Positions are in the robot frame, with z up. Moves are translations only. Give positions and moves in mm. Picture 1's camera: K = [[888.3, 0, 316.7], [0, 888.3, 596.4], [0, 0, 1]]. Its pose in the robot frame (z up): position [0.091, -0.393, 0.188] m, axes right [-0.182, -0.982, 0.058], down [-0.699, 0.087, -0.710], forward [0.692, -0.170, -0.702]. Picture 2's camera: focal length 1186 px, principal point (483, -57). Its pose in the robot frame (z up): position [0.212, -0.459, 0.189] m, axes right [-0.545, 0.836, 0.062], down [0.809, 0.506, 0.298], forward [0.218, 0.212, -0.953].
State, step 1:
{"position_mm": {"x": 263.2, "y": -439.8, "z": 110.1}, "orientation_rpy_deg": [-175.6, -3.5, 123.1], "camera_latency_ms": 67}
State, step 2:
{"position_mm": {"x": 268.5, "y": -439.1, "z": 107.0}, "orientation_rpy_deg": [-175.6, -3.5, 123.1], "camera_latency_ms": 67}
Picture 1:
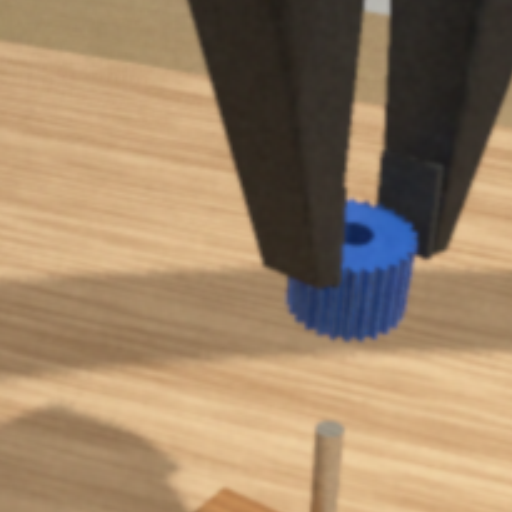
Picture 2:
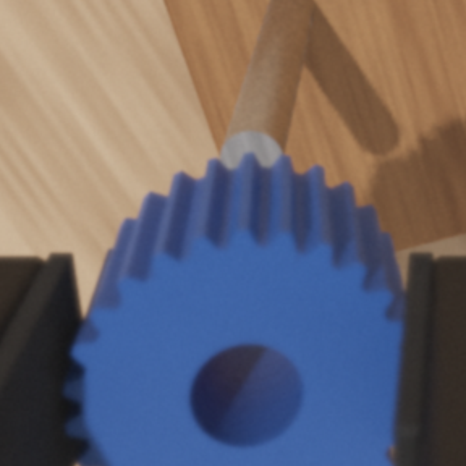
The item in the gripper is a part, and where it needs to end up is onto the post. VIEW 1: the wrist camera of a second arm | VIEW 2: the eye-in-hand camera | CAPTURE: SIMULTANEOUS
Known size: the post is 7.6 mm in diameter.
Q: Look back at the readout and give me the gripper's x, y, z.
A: {"x": 268.5, "y": -439.1, "z": 107.0}
